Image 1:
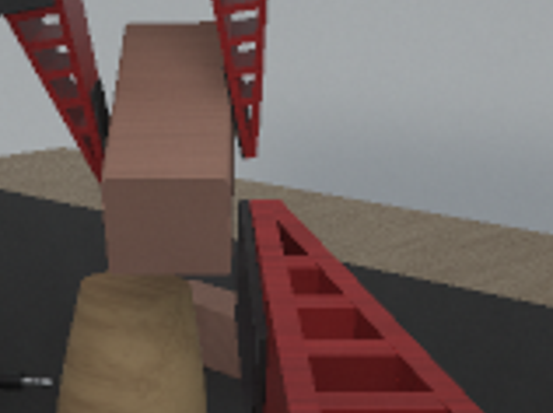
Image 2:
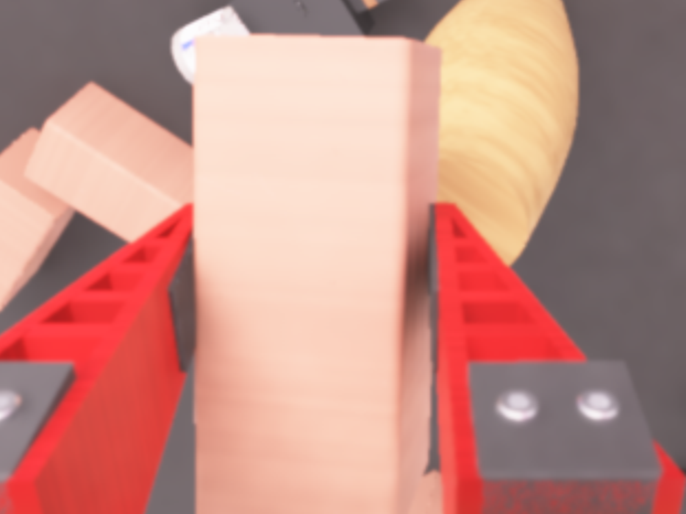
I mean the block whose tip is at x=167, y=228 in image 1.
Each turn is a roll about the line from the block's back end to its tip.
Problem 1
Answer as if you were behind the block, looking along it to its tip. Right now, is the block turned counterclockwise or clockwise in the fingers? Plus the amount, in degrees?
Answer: 10 degrees counterclockwise
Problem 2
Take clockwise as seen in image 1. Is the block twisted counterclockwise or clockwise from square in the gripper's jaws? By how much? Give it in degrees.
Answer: 10 degrees clockwise
